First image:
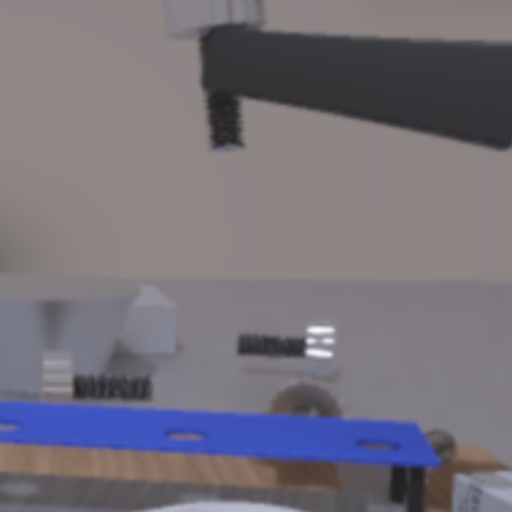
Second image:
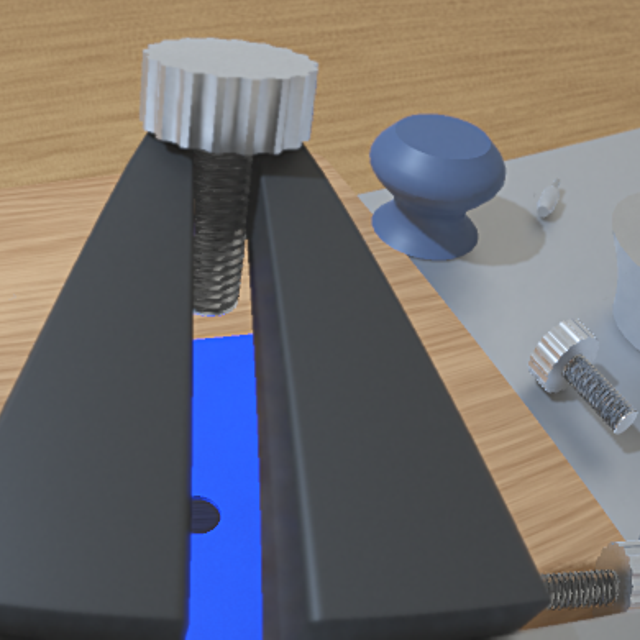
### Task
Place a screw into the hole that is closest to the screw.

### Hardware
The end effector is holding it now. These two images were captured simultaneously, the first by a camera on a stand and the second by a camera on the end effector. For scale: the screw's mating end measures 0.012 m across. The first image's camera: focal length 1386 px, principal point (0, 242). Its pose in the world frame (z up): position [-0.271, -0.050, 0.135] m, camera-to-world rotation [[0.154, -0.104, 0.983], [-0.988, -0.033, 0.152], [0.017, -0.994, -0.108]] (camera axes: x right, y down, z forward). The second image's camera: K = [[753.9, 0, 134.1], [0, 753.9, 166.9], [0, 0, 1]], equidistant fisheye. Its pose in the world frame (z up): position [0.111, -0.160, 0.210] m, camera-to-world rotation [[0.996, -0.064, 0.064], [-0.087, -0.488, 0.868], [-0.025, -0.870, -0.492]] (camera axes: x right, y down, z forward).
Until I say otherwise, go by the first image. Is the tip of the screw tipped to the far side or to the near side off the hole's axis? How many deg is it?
5 degrees to the near side

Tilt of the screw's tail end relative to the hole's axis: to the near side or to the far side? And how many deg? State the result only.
5 degrees to the far side

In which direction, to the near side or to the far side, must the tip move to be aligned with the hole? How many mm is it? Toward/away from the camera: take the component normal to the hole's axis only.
2 mm to the far side

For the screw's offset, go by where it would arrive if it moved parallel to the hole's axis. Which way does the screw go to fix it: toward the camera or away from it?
Away from the camera, 2 mm.

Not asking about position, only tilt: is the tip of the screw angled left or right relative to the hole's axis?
right

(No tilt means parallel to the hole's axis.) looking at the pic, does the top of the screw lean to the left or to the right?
left

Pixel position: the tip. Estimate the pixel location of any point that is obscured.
(227, 150)

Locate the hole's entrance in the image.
(186, 434)

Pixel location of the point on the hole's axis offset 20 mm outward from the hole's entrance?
(188, 367)

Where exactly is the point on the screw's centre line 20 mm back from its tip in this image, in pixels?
(220, 80)

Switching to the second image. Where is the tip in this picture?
(207, 300)

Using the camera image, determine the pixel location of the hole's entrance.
(196, 514)

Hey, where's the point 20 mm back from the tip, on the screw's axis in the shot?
(217, 202)

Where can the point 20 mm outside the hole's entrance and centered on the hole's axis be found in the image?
(199, 471)

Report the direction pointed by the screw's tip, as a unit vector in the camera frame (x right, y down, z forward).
[-0.05, 0.93, 0.37]

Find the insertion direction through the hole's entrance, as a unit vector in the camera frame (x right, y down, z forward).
[0.02, 0.87, 0.49]

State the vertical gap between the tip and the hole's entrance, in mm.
84

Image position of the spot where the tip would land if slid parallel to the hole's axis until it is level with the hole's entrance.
(194, 543)

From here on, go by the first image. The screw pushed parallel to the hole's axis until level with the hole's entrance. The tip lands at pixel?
(218, 437)

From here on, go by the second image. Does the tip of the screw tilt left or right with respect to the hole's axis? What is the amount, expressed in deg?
3 degrees left

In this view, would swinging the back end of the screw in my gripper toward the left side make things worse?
No
